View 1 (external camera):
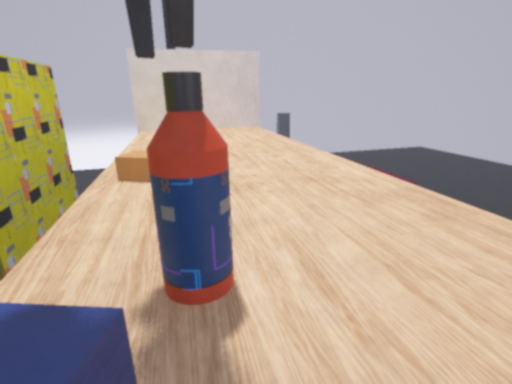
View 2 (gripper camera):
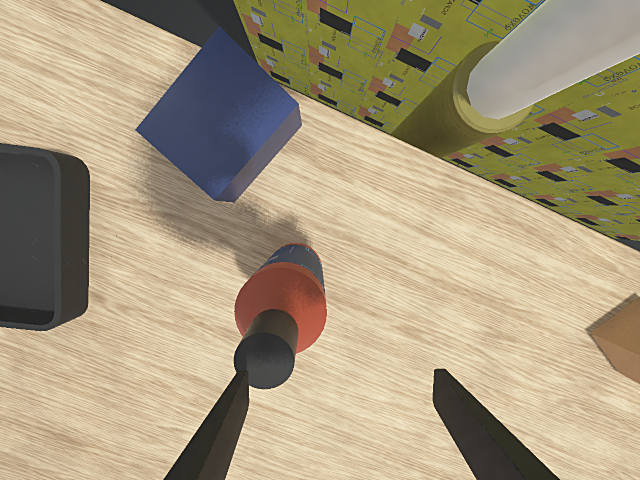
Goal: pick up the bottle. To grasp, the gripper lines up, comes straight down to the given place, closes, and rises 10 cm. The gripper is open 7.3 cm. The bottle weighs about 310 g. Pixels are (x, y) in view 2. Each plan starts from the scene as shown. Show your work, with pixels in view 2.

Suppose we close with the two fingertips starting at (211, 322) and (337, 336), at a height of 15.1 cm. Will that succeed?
Way in: clear.
The fingers overlap it by 2.9 cm from their tips.
Width at the pads: 2.7 cm
Once gripped, the pads press on it head-on.
Weight: about 310 g
Center of mass: (289, 288), 0.1 cm horizontally from the middle of where it's gripped
The pads can hold that.
Answer: Yes.

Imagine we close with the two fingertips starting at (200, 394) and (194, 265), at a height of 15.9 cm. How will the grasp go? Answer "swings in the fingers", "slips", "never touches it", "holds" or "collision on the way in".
Way in: clear.
Between the pads: nothing. They close 1.8 cm to the side of it.
Answer: never touches it

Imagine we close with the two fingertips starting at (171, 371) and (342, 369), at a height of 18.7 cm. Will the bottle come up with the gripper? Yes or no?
Way in: clear.
Between the pads: nothing. They close 0.7 cm short of it.
Answer: No

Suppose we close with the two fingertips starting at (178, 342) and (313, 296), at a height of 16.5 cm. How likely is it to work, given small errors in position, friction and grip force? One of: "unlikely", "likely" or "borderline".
Way in: clear.
The fingers overlap it by 1.4 cm from their tips.
They only catch its edge, so the first finger pushes it aside.
Answer: unlikely

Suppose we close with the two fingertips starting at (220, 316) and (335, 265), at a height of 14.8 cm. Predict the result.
Way in: clear.
The fingers overlap it by 3.2 cm from their tips.
They meet a corner or a slope.
That's too steep for friction to hold.
Answer: It slips out as the fingers close.

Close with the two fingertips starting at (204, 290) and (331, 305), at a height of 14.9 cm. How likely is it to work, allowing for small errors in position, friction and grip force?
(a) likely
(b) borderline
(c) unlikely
Way in: clear.
The fingers overlap it by 3.1 cm from their tips.
They only catch its edge, so the first finger pushes it aside.
Answer: c

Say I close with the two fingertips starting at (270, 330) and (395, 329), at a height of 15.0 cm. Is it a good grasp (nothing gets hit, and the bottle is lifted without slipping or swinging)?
Way in: a finger hits the bottle at (253, 373).
Answer: No
